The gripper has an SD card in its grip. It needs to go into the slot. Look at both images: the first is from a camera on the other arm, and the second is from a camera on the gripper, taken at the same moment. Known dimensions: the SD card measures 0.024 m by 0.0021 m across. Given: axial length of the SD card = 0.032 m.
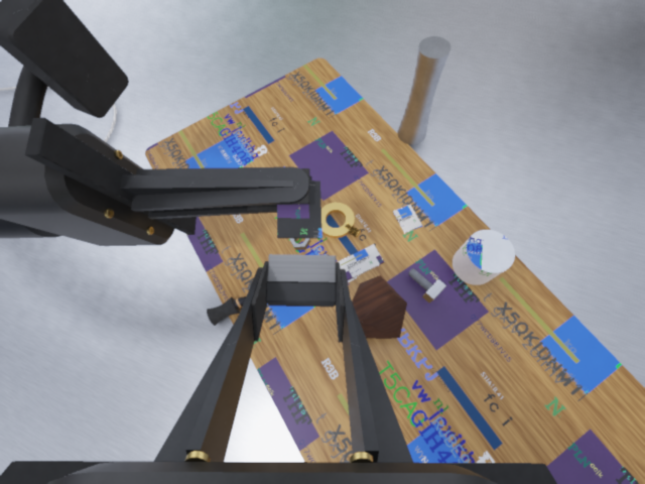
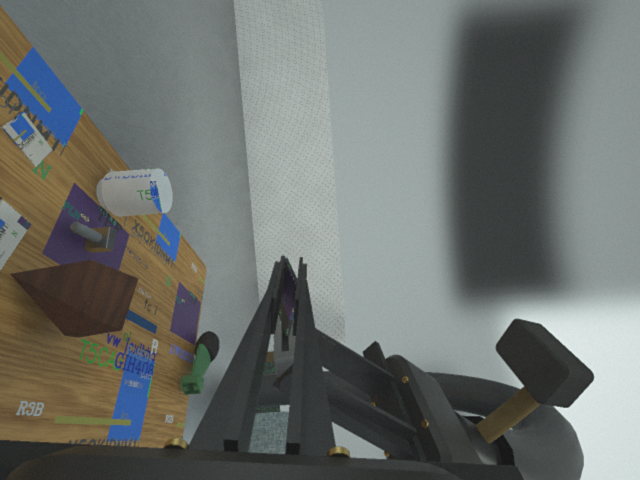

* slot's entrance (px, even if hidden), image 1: [302, 258]
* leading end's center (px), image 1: [300, 238]
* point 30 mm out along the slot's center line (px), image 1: [304, 207]
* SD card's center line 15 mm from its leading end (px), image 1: [299, 210]
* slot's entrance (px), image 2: [284, 334]
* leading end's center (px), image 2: [282, 320]
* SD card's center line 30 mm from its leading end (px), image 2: [290, 273]
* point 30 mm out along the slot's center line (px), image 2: [279, 289]
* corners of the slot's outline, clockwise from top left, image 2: [281, 319], [287, 318], [289, 350], [281, 351]
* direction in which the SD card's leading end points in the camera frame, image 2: [-0.20, 0.88, 0.43]
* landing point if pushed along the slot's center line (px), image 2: [284, 336]
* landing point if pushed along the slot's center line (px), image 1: [299, 258]
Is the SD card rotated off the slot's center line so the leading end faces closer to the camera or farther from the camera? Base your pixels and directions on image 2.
farther
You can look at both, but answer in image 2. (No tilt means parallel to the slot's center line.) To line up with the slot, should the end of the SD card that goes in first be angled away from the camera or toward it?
toward
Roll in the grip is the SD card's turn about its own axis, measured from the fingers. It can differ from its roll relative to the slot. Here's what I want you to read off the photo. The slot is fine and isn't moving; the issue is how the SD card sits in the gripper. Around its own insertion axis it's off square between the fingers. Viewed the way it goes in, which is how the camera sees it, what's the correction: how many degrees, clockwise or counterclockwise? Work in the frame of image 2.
19 degrees clockwise
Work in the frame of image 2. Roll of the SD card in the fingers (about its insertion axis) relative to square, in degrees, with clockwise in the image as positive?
-19°
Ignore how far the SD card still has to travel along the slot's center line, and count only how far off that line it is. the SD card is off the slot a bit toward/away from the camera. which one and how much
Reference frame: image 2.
toward, 1.9 mm
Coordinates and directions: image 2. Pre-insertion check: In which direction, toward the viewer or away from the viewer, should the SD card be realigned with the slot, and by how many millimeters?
Away from the viewer, 1.9 mm
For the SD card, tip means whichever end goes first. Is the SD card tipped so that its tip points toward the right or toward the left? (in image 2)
Its tip points toward the left.
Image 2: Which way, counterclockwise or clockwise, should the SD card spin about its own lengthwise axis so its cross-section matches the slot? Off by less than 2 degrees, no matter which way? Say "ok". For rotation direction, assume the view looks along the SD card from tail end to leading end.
clockwise
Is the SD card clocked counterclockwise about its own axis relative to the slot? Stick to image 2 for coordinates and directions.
yes
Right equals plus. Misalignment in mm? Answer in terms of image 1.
-1.9 mm
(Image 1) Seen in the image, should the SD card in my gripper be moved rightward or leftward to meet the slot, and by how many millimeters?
Rightward, 1.9 mm
